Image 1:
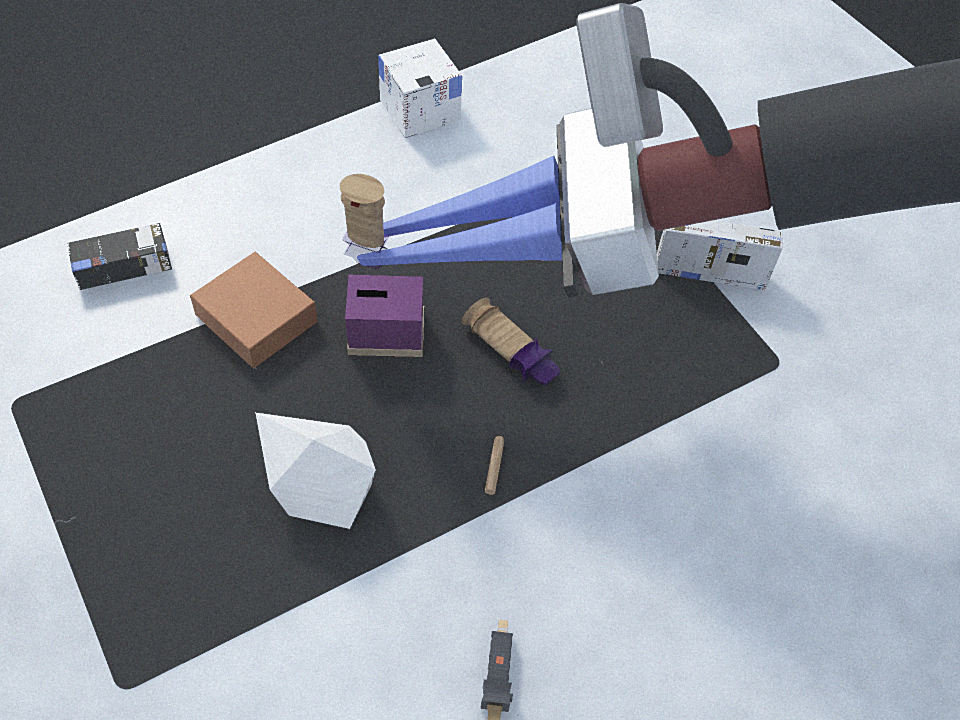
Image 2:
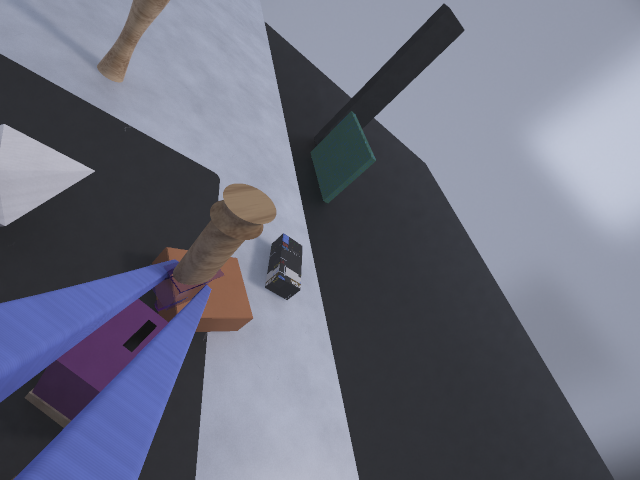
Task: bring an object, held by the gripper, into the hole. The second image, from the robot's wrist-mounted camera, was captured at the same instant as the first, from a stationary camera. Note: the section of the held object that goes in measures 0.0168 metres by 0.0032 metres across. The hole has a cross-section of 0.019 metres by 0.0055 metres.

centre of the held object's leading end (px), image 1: (368, 265)
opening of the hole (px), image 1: (372, 293)
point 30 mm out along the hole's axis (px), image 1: (369, 265)
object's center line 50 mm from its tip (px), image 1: (363, 212)
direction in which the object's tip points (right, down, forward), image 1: [-0.04, 0.51, 0.86]
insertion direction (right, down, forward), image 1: [-0.04, 0.51, 0.86]
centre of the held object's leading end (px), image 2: (168, 304)
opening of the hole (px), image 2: (140, 335)
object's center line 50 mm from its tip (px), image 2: (222, 237)
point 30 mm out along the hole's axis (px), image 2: (166, 302)
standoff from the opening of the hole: 28.4 mm
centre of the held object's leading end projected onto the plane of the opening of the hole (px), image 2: (143, 334)
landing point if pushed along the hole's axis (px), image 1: (370, 292)

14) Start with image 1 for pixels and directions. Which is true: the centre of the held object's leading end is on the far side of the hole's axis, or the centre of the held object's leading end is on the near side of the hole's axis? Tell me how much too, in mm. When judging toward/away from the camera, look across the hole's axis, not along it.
far side, 1.1 mm

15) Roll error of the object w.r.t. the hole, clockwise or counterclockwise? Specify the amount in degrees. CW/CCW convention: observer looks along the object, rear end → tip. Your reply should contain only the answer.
clockwise, 20°

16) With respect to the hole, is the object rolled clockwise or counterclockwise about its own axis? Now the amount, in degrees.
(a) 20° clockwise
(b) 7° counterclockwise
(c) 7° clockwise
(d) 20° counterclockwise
a

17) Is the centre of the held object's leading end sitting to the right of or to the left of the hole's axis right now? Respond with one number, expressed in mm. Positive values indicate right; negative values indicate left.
-1.1

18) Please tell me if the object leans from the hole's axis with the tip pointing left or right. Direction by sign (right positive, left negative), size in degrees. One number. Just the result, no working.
0

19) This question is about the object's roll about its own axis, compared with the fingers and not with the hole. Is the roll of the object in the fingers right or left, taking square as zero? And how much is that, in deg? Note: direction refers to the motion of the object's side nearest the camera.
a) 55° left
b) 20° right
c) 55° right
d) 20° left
d

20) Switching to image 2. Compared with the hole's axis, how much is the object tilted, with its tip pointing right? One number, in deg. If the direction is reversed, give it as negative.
0
